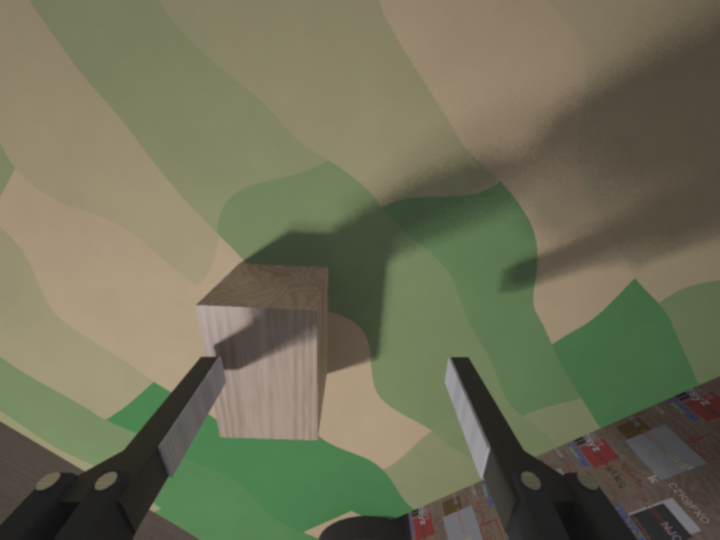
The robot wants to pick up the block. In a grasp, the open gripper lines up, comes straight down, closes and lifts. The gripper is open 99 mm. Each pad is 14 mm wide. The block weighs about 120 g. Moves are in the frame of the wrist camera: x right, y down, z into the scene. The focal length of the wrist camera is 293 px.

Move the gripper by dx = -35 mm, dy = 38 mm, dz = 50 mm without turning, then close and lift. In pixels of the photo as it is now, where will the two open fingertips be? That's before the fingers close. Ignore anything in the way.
(205, 403) and (366, 403)

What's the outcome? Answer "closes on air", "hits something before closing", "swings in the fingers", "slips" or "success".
success

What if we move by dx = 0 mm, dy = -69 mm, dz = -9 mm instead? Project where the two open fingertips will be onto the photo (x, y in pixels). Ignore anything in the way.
(213, 209) and (452, 210)

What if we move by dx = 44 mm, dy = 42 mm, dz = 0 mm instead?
(323, 465) and (546, 465)

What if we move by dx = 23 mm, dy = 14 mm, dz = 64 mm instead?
(304, 356) and (452, 357)

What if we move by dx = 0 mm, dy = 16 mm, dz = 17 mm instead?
(239, 390) and (436, 391)

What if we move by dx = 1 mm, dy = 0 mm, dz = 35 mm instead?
(254, 348) and (429, 348)

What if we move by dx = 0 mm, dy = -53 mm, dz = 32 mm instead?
(250, 254) and (429, 255)

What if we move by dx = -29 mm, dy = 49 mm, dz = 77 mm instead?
(233, 401) and (373, 402)
